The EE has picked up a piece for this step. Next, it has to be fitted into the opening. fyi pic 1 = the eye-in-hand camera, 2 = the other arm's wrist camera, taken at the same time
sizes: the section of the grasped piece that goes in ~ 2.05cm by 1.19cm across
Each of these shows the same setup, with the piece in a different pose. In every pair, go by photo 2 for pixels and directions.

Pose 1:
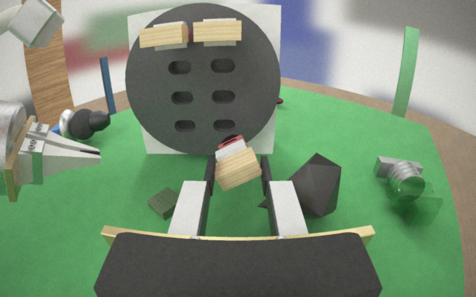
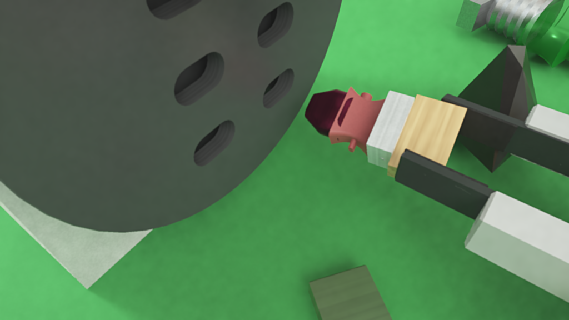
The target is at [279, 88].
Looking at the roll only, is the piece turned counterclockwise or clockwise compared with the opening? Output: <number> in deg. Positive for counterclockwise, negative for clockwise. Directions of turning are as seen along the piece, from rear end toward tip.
24.7
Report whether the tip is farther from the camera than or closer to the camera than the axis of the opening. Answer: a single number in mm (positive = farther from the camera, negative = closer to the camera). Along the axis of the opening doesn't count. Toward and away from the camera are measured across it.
10.1
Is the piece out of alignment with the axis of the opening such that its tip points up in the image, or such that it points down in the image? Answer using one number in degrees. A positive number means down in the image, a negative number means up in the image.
5.9
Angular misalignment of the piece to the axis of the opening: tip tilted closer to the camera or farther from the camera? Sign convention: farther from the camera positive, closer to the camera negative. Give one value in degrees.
-5.2

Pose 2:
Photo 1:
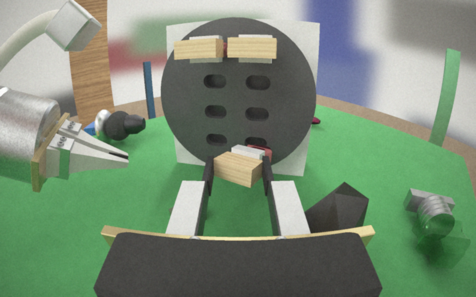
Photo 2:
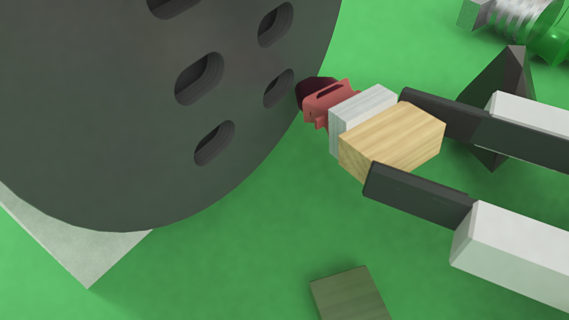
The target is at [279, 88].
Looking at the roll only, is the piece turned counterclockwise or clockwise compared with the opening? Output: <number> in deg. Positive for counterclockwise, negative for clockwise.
0.0
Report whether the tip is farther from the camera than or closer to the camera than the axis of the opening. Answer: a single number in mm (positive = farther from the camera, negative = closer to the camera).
8.4
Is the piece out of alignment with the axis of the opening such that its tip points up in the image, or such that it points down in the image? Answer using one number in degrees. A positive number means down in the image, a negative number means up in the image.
-8.5
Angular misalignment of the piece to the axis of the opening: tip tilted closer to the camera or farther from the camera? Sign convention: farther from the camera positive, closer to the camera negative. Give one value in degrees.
18.1

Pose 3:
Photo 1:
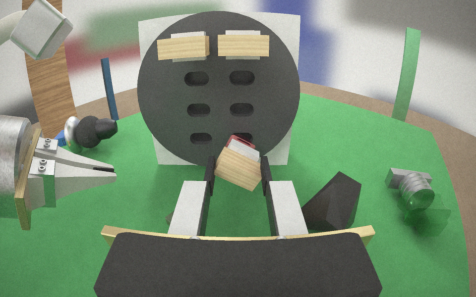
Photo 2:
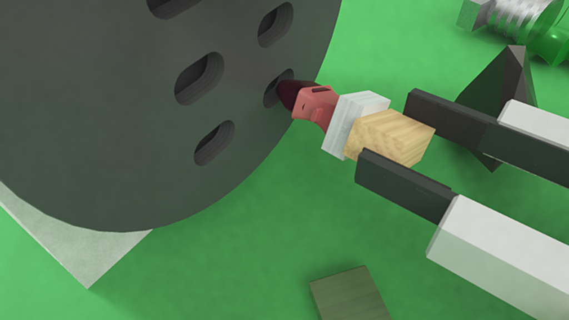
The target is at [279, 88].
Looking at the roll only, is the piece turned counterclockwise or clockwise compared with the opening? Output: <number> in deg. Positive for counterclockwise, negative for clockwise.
-27.4
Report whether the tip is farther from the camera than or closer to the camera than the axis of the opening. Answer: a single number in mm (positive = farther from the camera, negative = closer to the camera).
-1.2
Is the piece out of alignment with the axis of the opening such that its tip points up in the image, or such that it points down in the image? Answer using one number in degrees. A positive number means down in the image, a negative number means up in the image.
-2.5
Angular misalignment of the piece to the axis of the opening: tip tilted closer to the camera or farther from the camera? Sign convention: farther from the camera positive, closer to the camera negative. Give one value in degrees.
2.9

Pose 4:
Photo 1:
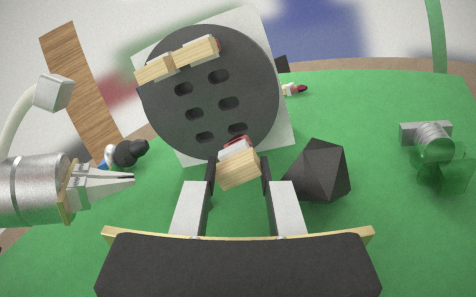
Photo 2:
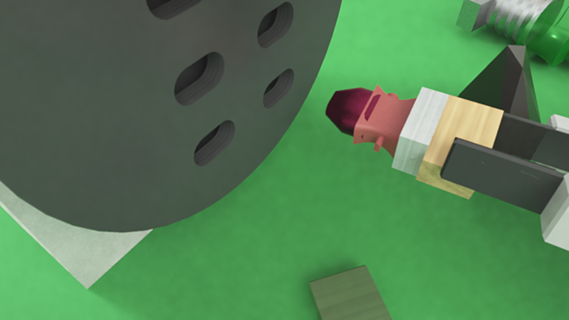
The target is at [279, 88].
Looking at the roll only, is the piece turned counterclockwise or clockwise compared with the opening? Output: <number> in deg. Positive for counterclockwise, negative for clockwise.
10.3
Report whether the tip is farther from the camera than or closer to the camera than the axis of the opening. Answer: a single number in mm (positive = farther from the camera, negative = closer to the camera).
2.2
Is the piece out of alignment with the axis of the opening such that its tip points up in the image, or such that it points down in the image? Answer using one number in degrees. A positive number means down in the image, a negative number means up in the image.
4.9
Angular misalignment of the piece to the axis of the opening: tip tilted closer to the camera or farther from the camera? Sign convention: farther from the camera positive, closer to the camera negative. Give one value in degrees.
-6.2
